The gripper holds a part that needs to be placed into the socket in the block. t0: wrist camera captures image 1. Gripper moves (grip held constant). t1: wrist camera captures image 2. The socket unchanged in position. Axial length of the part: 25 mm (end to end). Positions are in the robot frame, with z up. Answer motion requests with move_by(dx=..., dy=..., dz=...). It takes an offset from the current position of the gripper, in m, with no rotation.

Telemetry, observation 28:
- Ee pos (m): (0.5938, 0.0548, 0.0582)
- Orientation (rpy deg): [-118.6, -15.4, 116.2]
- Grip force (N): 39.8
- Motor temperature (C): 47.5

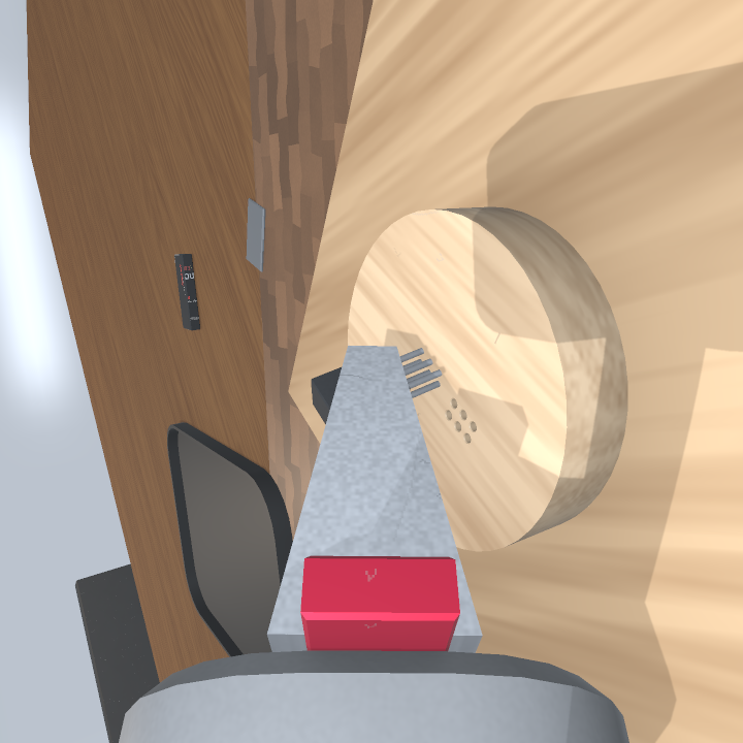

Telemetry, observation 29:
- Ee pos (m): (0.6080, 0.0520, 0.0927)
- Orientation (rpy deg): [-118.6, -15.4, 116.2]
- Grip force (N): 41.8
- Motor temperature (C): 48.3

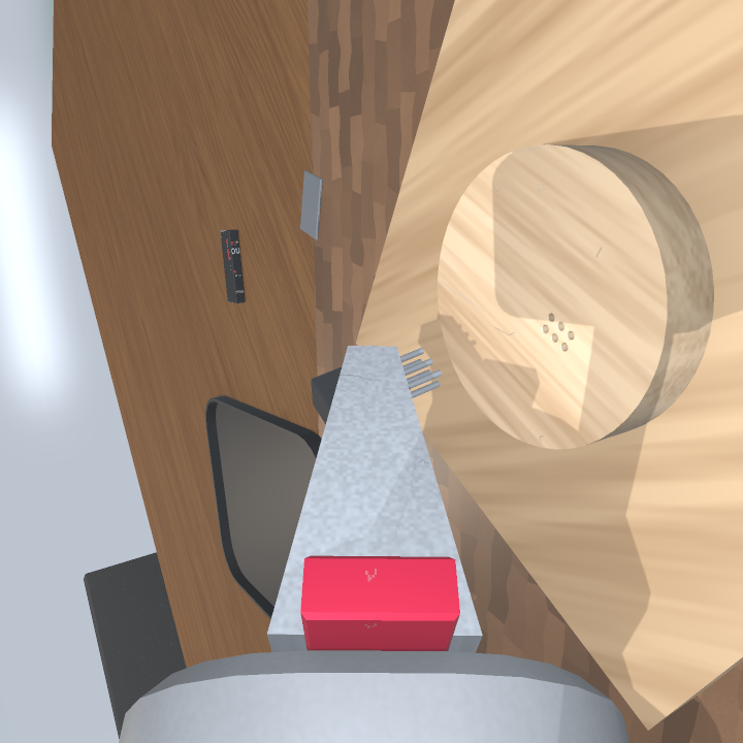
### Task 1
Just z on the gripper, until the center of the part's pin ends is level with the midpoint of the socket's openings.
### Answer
move_by(dx=0.0000, dy=0.0000, dz=-0.0368)
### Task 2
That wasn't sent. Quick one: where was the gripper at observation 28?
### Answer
(0.5938, 0.0548, 0.0582)
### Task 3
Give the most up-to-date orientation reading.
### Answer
[-118.6, -15.4, 116.2]
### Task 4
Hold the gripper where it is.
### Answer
move_by(dx=0.0000, dy=0.0000, dz=0.0000)
